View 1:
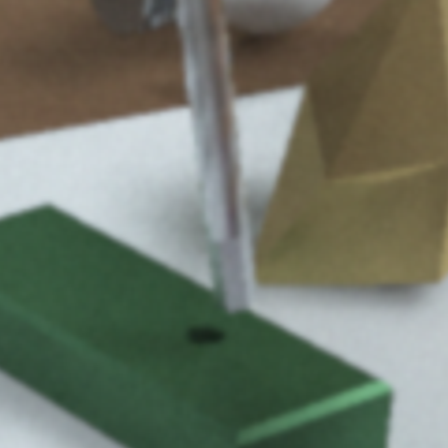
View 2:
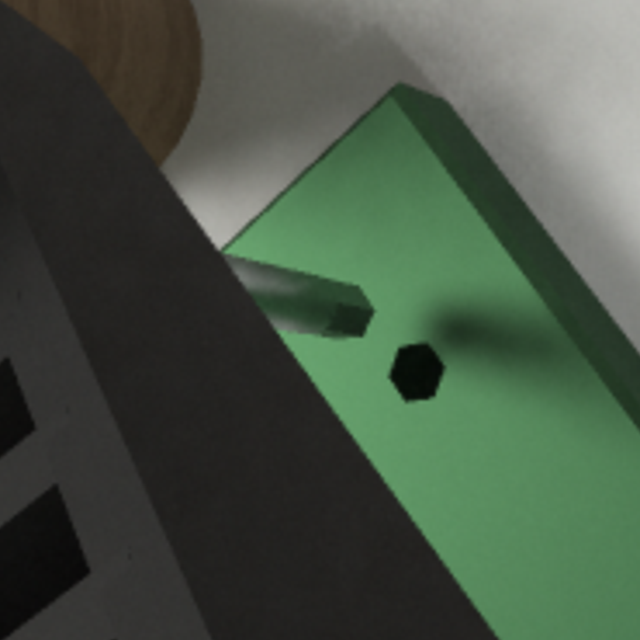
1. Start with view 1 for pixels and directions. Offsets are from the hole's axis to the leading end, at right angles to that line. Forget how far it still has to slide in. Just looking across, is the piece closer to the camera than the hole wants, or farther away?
closer
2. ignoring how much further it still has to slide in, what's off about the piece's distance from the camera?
it's too close
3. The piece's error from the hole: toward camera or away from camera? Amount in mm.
Toward camera, 4.4 mm.
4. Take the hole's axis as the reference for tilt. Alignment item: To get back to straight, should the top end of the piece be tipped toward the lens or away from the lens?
The top end should be tipped 3° toward the lens.
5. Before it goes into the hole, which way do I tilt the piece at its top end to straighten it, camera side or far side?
Camera side
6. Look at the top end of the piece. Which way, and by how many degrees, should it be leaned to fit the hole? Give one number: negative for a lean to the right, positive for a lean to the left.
-10°
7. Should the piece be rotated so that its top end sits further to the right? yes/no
yes
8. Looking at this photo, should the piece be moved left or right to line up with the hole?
It should be moved left.
